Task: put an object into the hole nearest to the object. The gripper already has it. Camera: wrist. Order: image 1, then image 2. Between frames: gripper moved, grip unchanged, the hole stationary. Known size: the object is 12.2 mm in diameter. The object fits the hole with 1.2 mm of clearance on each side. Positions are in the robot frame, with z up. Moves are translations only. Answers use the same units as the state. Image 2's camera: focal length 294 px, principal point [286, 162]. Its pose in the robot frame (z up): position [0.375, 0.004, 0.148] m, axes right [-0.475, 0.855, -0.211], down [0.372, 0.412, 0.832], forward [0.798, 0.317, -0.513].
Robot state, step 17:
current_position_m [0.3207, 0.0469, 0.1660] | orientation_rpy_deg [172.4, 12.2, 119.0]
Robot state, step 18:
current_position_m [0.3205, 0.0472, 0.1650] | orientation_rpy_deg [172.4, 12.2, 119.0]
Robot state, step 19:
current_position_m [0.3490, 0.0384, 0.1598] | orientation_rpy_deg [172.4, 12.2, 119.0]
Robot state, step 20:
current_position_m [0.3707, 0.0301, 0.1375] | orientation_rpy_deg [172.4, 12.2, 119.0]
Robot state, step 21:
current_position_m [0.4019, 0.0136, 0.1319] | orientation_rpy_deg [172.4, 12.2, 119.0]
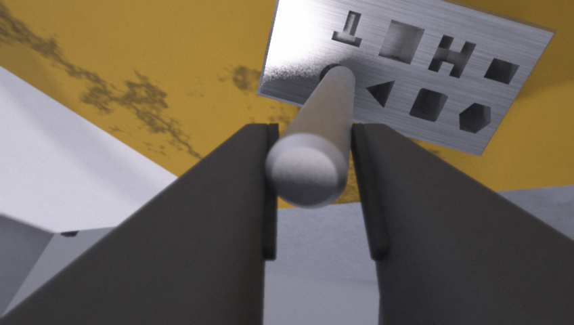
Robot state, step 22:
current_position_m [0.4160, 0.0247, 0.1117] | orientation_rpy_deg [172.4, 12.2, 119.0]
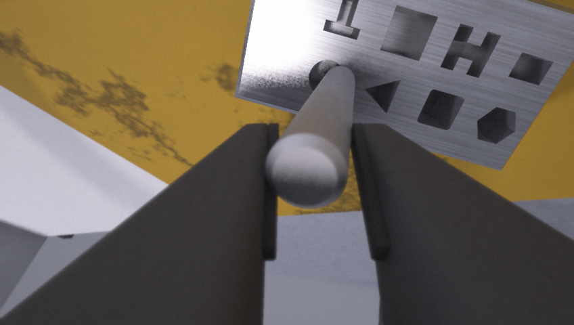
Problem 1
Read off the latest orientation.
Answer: [172.4, 12.2, 119.0]

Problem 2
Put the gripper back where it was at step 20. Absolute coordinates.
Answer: [0.3707, 0.0301, 0.1375]
